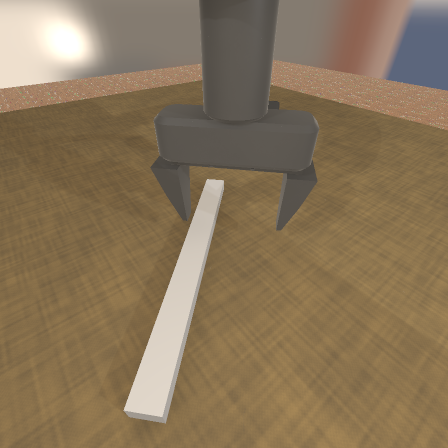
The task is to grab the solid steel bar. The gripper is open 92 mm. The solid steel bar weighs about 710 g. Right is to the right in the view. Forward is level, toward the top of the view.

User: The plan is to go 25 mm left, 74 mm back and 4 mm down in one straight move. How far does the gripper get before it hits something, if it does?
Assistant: All the way
